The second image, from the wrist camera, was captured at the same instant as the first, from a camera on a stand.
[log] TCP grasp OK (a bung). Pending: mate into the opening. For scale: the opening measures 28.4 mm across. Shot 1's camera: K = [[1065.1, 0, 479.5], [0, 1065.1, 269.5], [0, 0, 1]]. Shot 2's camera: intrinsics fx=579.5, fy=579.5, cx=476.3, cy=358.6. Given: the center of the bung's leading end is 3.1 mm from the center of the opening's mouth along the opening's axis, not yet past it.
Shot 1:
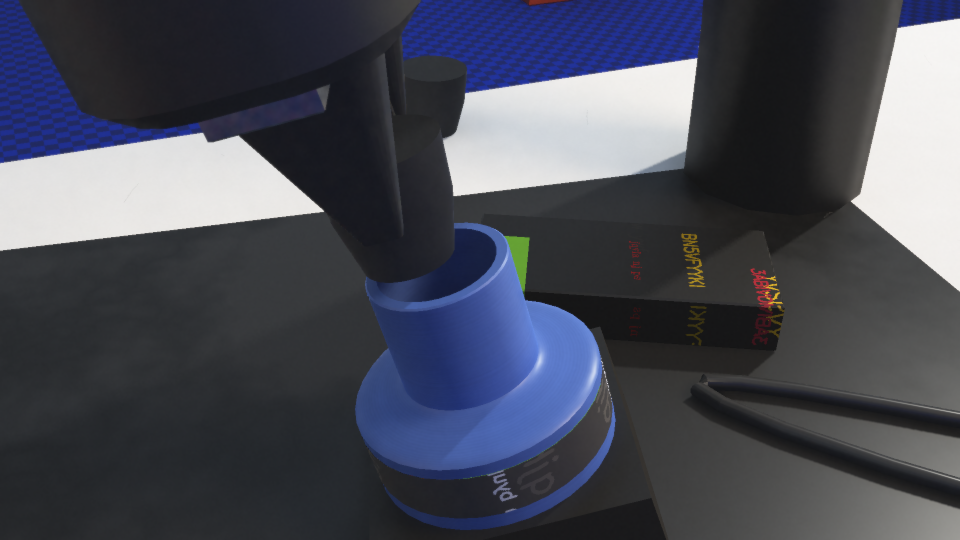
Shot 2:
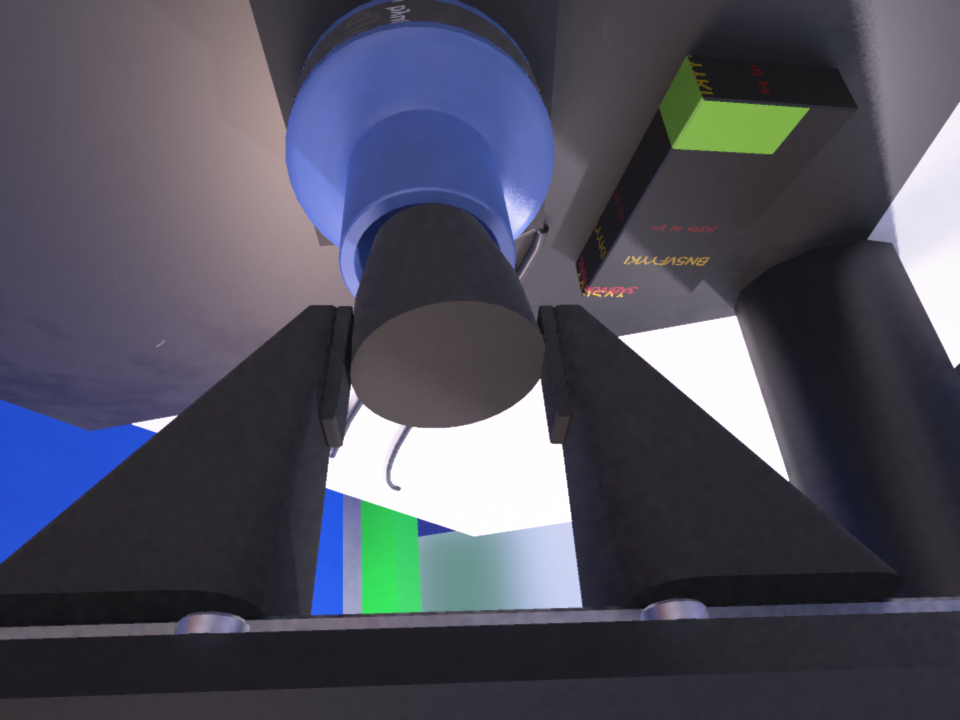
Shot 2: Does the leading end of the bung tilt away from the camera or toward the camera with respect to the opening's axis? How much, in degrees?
toward, 1°

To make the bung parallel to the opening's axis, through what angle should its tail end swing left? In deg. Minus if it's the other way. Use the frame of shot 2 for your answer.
4

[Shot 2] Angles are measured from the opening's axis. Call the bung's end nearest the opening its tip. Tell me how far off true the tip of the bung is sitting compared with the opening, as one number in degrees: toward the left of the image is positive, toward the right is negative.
4°

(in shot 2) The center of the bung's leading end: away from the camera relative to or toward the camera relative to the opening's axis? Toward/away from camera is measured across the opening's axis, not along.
toward
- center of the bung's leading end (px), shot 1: (409, 257)
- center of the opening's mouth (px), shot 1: (436, 263)
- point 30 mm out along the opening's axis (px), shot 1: (396, 149)
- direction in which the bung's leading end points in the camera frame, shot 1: [0.24, 0.84, 0.48]
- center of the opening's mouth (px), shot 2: (428, 266)
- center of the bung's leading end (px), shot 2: (431, 253)
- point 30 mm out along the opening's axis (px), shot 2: (435, 387)
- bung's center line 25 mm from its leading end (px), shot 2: (448, 356)
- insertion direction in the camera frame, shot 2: [-0.09, -0.75, 0.66]
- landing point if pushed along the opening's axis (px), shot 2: (430, 243)
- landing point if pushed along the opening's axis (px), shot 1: (413, 268)
